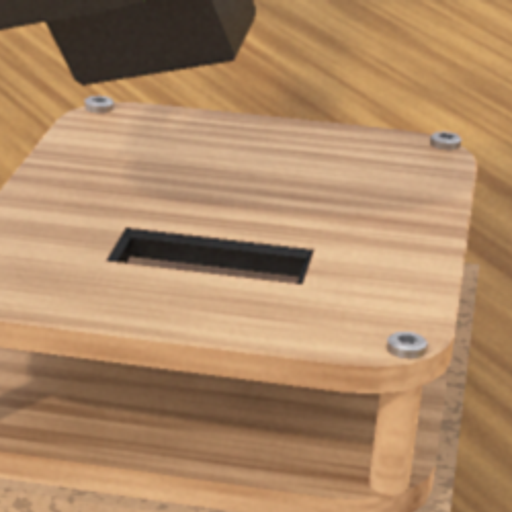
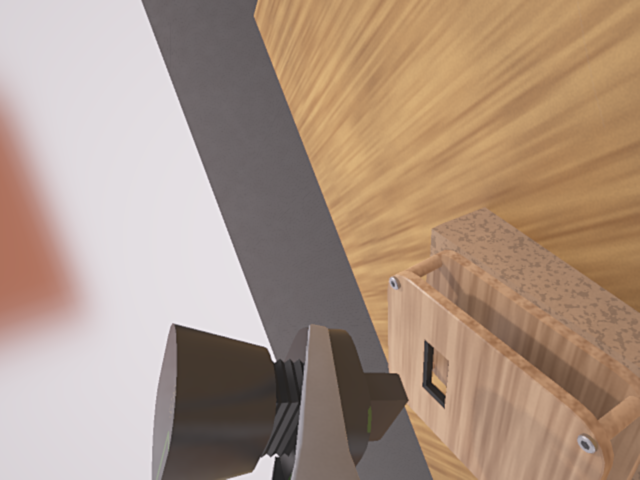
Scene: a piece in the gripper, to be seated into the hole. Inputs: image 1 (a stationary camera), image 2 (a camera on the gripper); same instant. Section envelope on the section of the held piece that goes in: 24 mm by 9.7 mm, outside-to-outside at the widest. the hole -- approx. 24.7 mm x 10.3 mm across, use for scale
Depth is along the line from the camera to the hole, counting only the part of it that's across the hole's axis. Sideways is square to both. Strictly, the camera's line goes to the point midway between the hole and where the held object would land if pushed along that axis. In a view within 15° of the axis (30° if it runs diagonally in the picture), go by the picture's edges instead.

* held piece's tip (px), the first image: (167, 52)
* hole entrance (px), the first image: (211, 255)
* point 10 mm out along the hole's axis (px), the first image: (215, 185)
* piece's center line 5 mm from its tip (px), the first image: (153, 20)
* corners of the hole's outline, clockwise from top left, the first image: (131, 230), (306, 251), (296, 281), (114, 259)
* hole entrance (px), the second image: (434, 374)
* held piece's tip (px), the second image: (389, 407)
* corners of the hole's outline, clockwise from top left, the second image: (426, 342), (446, 361), (442, 406), (423, 387)
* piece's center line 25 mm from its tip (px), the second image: (317, 408)
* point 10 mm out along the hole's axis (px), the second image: (412, 388)
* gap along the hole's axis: 25.1 mm
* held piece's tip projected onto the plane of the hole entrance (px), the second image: (448, 370)
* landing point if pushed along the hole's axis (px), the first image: (160, 230)
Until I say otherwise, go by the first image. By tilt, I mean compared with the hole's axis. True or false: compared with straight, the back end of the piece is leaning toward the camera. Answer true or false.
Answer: true
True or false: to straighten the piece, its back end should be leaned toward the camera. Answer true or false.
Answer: false
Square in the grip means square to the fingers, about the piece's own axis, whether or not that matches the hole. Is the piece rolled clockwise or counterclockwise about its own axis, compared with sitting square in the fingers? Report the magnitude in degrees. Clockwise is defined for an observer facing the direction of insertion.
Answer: 17 deg clockwise
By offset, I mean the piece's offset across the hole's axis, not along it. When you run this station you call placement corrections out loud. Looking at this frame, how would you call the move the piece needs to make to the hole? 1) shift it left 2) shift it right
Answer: 2
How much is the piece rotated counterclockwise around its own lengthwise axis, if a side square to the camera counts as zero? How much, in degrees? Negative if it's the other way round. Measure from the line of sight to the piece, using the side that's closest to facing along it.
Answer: -32
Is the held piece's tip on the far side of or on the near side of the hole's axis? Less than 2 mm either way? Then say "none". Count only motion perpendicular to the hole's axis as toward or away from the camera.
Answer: far side
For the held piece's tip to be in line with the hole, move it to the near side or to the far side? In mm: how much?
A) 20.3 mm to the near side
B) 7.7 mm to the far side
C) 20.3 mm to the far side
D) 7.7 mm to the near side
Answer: D
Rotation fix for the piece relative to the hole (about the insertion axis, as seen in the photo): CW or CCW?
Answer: CCW
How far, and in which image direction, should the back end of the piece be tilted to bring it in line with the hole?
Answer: 24° to the right
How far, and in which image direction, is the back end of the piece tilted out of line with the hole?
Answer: 24° to the left
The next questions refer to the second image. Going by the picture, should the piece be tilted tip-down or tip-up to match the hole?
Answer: tip-up
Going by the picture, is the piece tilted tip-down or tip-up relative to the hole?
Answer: tip-down
